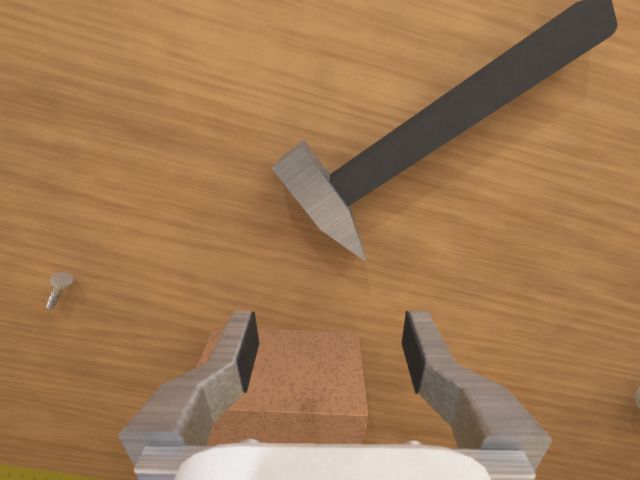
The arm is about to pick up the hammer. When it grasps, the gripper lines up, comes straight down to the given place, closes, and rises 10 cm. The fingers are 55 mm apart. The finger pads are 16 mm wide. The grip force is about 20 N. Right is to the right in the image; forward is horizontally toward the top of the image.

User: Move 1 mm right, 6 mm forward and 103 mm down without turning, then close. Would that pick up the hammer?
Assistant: Yes.

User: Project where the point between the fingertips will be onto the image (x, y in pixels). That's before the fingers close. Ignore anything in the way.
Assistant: [331, 209]

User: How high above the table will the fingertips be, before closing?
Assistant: 18 mm
